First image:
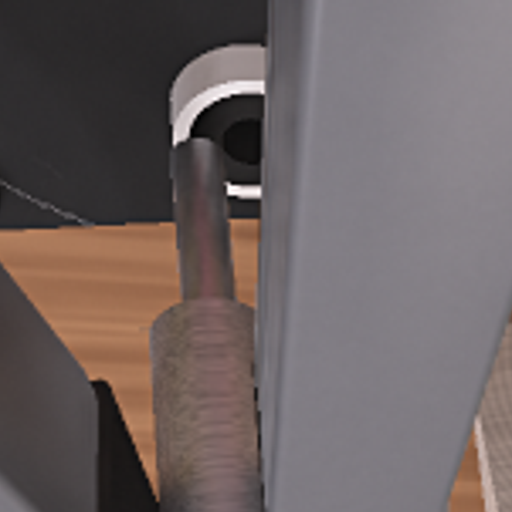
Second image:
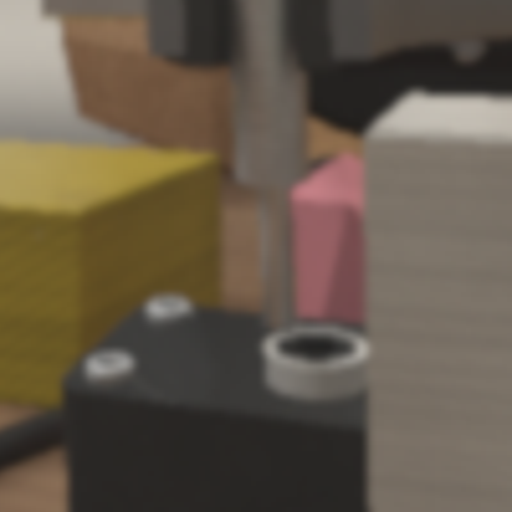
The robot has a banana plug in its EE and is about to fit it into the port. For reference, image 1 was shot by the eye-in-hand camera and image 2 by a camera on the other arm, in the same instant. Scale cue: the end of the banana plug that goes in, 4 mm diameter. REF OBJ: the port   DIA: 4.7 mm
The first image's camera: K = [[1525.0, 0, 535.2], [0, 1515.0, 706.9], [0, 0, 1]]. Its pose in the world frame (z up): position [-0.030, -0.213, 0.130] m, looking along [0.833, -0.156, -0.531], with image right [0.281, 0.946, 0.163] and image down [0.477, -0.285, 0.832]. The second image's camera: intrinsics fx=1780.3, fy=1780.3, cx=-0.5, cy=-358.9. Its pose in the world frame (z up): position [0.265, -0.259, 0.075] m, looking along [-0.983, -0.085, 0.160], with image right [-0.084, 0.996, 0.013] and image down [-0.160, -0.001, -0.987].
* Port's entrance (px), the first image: (252, 141)
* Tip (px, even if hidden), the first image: (196, 151)
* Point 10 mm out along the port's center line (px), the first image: (262, 240)
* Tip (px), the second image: (282, 329)
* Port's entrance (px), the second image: (316, 347)
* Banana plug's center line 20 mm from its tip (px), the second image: (273, 160)
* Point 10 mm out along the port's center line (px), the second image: (311, 261)
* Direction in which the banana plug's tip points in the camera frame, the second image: [0.05, 1.00, -0.03]
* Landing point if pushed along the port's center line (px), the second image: (282, 341)
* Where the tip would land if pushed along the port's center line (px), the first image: (195, 137)

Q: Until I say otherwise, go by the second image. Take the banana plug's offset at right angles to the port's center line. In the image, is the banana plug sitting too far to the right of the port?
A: No

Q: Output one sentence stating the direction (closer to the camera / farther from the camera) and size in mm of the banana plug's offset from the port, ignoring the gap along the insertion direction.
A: The banana plug is 1.9 mm farther from the camera.

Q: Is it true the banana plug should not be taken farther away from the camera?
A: Yes
